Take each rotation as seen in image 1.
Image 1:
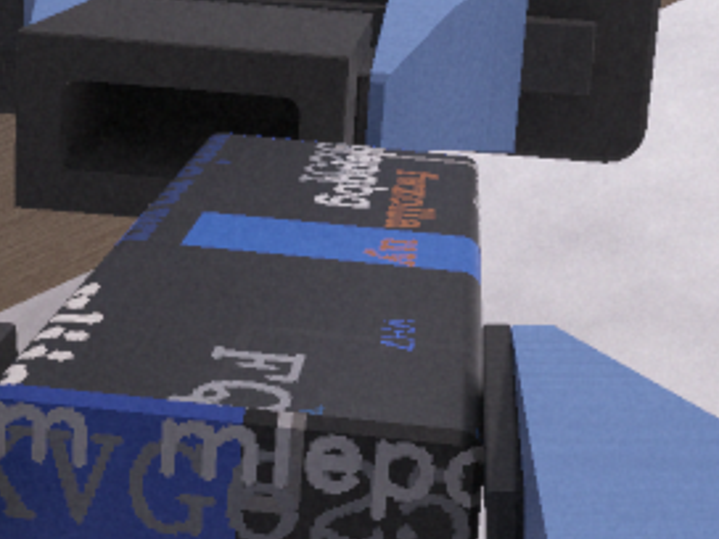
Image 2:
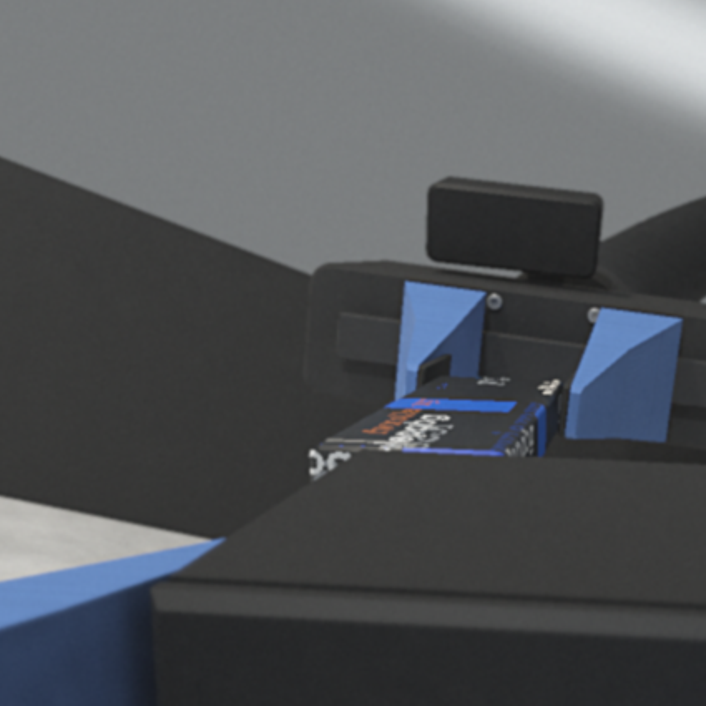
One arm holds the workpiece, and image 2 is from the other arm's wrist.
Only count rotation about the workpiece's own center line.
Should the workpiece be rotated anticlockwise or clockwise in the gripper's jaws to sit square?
anticlockwise
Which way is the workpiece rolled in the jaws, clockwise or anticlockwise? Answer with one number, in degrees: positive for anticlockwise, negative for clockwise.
-6
